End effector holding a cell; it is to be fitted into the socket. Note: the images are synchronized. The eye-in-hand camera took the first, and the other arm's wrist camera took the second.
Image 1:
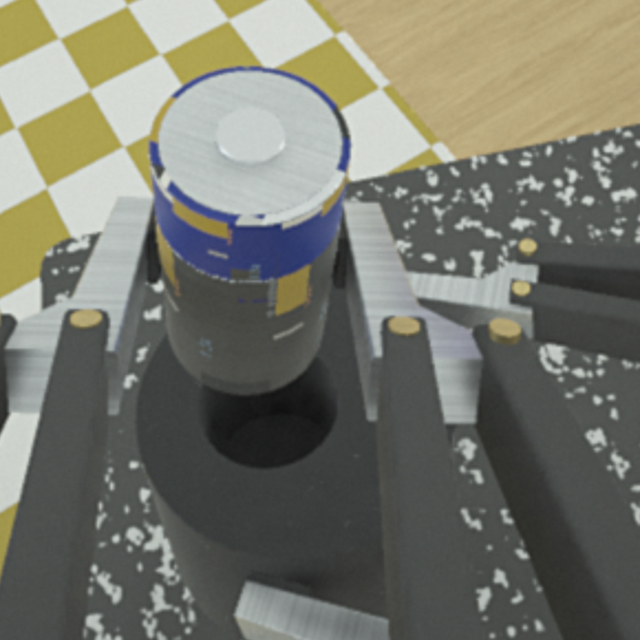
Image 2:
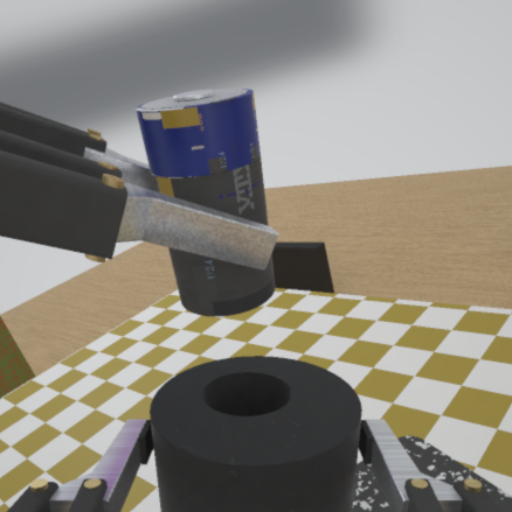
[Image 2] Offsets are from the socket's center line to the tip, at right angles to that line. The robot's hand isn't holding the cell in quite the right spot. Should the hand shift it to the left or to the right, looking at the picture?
It should shift it to the right.
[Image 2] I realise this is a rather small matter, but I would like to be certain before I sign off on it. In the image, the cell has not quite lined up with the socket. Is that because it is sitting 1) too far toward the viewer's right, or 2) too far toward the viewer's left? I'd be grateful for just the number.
2
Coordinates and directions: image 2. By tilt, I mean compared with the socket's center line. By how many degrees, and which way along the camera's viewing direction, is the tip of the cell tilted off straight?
9° away from the camera
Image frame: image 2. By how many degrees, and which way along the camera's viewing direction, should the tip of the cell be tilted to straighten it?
9° toward the camera
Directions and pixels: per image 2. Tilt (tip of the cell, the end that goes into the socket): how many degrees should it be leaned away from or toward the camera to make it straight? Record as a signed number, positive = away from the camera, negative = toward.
-9°
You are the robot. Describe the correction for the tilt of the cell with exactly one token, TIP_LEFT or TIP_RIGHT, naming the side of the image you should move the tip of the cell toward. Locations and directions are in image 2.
TIP_LEFT
